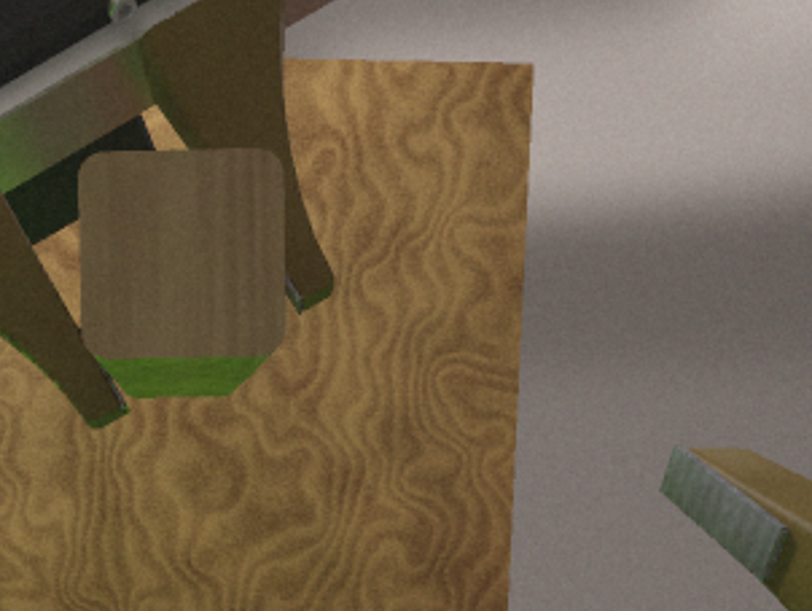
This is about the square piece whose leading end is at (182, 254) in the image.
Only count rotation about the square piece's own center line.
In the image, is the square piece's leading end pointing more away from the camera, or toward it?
toward

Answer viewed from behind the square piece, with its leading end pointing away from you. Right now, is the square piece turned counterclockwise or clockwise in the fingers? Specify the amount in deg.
counterclockwise, 29°

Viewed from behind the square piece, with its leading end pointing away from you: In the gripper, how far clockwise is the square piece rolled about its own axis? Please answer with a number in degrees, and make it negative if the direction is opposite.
-29
